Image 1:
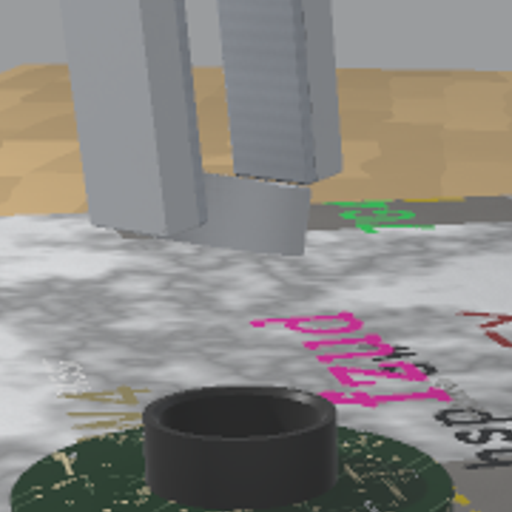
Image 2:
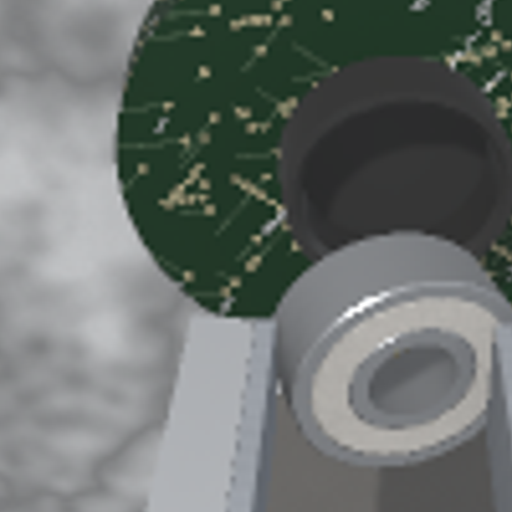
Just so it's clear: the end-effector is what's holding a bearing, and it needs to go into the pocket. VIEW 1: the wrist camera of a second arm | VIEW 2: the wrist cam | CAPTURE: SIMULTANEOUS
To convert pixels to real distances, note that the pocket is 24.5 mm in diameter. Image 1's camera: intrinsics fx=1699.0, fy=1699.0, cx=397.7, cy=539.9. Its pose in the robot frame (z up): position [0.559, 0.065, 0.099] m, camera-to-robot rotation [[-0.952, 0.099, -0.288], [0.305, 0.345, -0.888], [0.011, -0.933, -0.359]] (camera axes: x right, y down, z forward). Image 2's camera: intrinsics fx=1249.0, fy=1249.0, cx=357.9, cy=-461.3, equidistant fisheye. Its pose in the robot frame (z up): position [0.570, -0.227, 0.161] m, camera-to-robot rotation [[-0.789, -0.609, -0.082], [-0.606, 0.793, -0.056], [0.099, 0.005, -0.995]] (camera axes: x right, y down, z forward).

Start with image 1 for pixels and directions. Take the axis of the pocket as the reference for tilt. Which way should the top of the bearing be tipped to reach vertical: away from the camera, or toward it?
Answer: toward
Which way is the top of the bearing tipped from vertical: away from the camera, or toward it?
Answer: away
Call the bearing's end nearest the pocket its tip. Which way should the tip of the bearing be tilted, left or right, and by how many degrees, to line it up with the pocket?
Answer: Right, 8.2 degrees
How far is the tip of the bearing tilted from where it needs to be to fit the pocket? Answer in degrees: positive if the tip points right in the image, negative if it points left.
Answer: -8.2°
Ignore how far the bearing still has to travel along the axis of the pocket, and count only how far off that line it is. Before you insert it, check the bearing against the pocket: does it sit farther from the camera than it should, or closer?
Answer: Closer
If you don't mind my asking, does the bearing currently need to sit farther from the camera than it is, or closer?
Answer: farther
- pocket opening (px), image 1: (240, 411)
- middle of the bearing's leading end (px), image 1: (218, 243)
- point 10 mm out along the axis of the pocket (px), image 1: (238, 346)
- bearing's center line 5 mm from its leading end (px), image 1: (222, 208)
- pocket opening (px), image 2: (402, 194)
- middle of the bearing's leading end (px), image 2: (382, 328)
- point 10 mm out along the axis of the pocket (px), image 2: (413, 236)
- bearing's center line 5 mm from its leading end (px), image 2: (398, 355)
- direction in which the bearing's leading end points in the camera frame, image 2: [-0.30, -0.02, 0.95]
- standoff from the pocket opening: 26.2 mm
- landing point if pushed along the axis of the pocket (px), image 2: (356, 205)
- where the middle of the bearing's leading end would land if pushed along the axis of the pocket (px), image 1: (223, 421)
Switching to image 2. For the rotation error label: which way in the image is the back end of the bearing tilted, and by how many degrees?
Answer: Right, 11.6°
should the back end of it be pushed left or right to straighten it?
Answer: left
